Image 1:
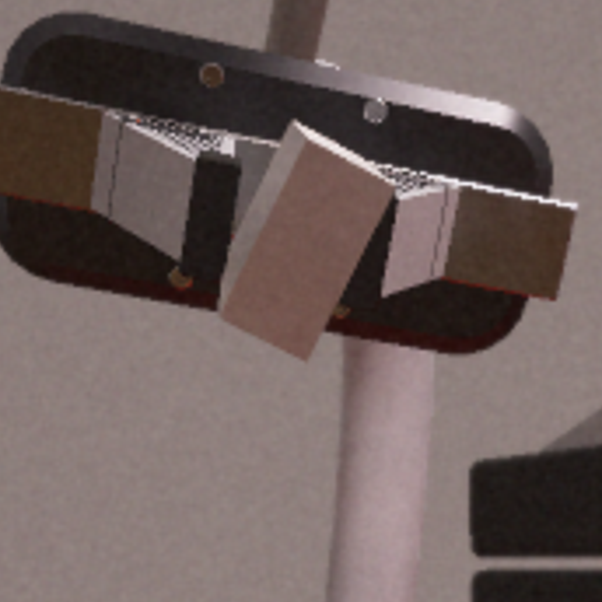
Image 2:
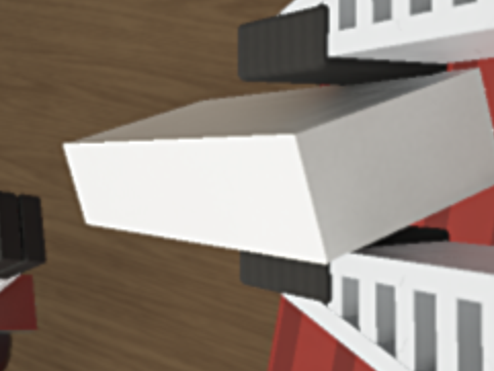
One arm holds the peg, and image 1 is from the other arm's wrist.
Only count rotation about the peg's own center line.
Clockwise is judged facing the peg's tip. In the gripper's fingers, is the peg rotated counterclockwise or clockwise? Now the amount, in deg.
clockwise, 17°
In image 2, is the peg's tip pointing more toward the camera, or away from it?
away
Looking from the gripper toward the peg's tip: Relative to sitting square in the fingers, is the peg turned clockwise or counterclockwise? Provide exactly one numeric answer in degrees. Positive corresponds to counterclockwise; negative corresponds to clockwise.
17
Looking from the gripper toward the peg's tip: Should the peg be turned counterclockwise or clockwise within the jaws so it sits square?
clockwise
